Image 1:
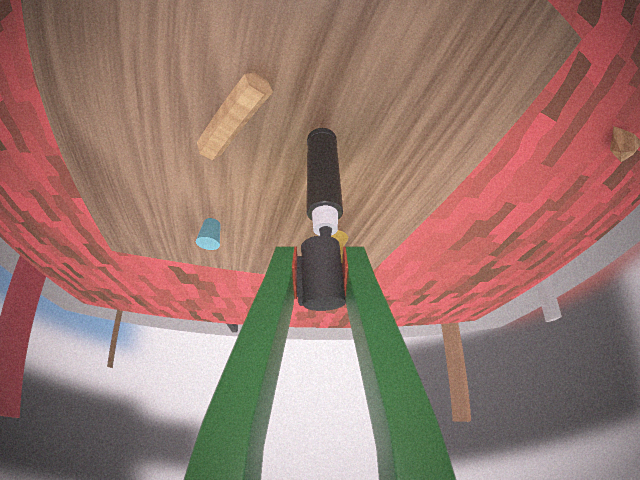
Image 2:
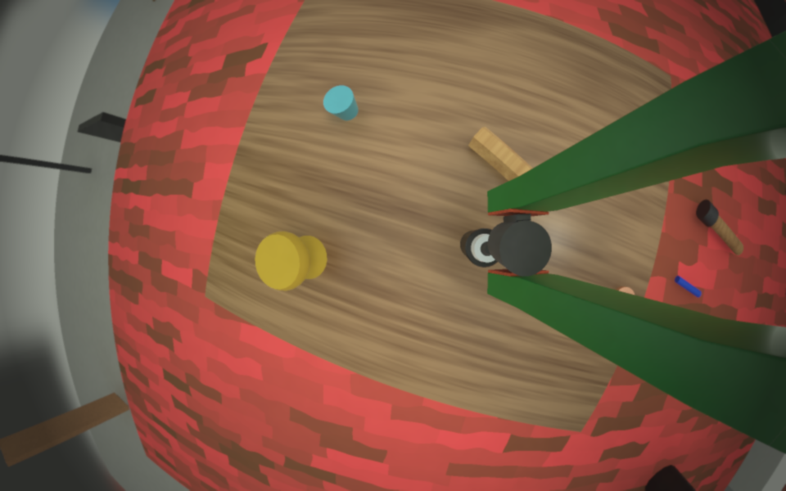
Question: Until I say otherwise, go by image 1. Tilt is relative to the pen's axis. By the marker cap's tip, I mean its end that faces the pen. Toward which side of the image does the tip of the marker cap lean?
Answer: Left

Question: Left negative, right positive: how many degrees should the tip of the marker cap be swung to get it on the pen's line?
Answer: 2.3°

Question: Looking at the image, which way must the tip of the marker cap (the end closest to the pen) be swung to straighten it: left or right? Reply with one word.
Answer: right

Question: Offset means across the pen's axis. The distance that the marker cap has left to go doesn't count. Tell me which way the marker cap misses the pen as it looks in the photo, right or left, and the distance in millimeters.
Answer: Left, 3 millimeters

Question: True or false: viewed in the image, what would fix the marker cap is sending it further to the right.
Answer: True

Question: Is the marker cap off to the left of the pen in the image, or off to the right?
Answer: It's off to the left.

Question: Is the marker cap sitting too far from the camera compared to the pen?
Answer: No

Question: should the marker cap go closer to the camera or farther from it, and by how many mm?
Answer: farther from the camera, 8 mm
